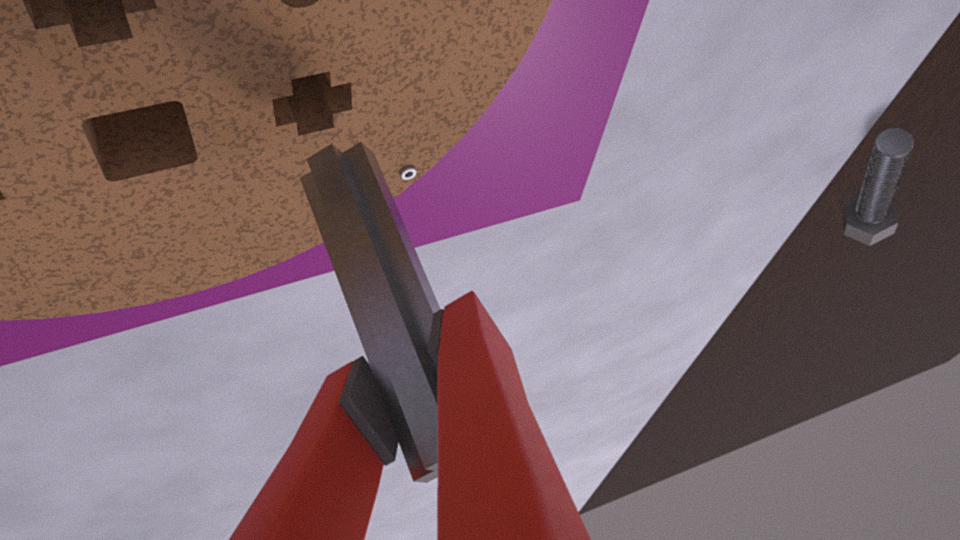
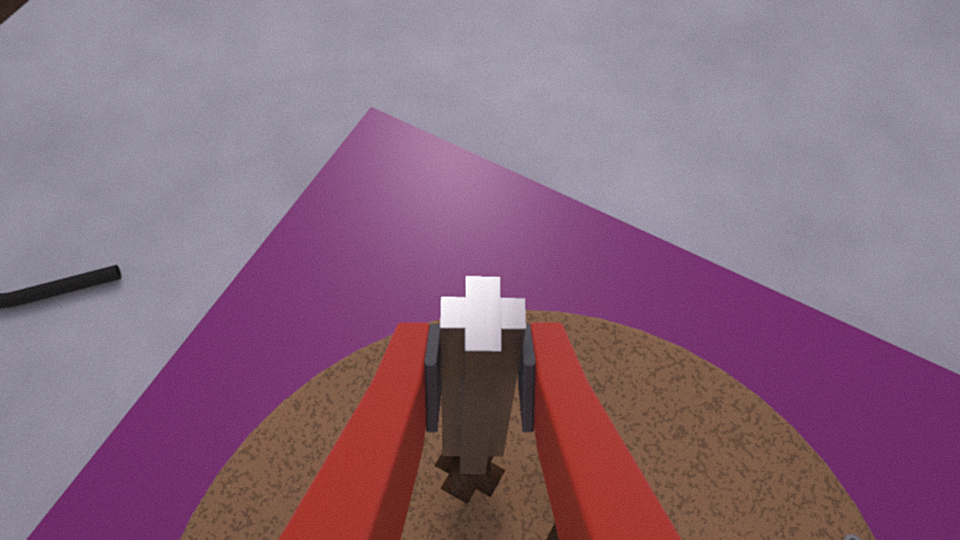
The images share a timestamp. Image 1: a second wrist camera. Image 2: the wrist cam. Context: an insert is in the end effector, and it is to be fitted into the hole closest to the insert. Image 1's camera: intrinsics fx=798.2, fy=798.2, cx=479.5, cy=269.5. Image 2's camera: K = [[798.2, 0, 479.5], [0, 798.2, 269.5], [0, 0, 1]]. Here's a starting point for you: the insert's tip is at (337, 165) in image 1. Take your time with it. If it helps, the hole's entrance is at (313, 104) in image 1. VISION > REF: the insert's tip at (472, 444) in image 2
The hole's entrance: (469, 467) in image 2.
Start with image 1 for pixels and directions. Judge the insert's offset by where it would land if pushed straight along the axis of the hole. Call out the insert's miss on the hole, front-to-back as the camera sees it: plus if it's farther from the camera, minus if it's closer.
+2.0 mm

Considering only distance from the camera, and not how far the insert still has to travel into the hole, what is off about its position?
It is too far from the camera

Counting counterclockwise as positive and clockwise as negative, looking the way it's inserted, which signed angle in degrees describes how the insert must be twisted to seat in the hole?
-29°

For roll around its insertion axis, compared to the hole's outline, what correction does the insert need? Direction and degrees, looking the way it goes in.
Clockwise 29°

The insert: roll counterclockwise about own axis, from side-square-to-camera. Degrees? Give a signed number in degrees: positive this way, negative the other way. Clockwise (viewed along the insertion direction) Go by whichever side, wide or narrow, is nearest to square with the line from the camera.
18
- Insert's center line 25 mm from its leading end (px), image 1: (376, 263)
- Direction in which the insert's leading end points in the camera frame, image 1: [-0.38, -0.84, 0.39]
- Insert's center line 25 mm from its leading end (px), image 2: (475, 405)
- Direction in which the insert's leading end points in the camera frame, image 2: [-0.04, 0.54, 0.84]
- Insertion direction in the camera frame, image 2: [0.00, 0.47, 0.88]
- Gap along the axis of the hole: 16.6 mm
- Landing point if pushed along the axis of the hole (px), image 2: (473, 461)
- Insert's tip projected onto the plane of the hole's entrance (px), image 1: (314, 111)
